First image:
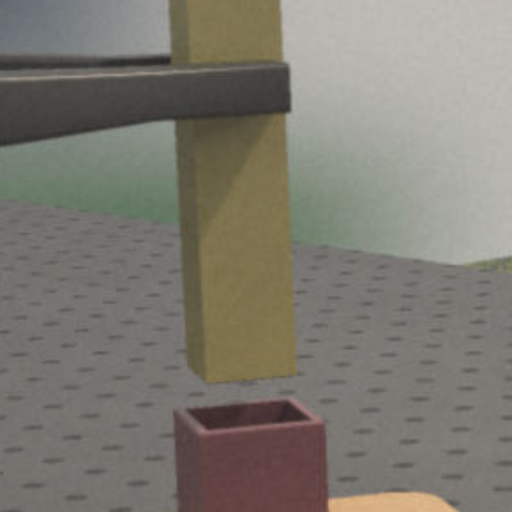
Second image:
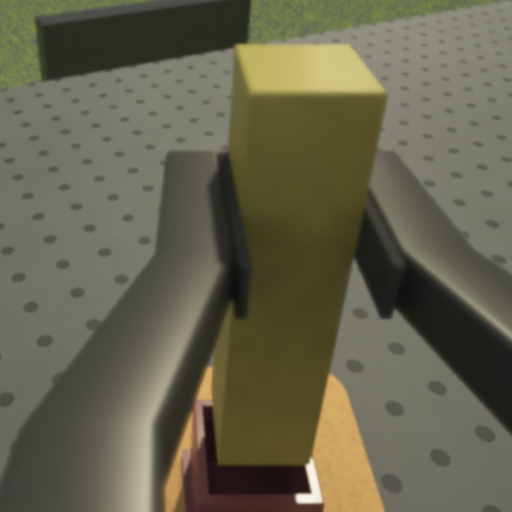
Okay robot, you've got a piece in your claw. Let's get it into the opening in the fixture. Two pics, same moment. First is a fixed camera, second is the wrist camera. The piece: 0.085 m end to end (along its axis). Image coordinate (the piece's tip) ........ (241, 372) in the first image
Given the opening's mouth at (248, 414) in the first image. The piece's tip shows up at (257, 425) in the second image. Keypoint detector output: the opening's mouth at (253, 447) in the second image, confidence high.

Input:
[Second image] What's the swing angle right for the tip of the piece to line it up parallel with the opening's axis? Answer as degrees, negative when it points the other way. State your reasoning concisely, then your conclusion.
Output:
Tip at (257, 425)
50 mm back along its center line: (281, 247)
If it were straight, that would be at (280, 246)
The difference has a component of 0.3 px right
At about 5.74 px/mm, that's 0.3 / 5.74 = 0.1 mm
Its top leans asin(0.1 / 50) = 0° that way
Answer: 0
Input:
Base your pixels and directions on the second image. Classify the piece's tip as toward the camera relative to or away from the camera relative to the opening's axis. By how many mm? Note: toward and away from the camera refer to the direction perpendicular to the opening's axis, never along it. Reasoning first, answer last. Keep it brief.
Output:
The second image: tip at (257, 425), opening at (253, 447)
The first image: tip at (241, 372), opening at (248, 414)
Let g be the gap along the axis, d the offset away from the second image's camera, and s the offset to the right in the second image
s ≈ 0.2 mm
In the second image it looks 4.4 mm out along the axis: 0.58 g + 0.82 d = 4.4
In the first image it looks 8.9 mm out along the axis: 0.98 g - 0.01 d - 0.22 s = 8.9
Solving: g = 9.1 mm, d = -1.1 mm
Answer: Toward, 1.1 mm
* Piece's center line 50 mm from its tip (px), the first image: (230, 132)
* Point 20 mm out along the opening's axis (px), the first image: (244, 320)
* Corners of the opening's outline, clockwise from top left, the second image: (201, 405), (292, 405), (313, 494), (208, 494)
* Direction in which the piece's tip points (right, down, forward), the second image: [0.00, 0.86, 0.51]
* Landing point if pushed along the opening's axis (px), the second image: (253, 451)
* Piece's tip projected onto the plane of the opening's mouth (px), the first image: (243, 415)
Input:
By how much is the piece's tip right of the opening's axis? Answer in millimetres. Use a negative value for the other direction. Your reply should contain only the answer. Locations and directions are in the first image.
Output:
-1.0
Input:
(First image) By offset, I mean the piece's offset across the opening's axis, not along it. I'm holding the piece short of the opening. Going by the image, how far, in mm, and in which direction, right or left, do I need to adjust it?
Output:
1.0 mm, right
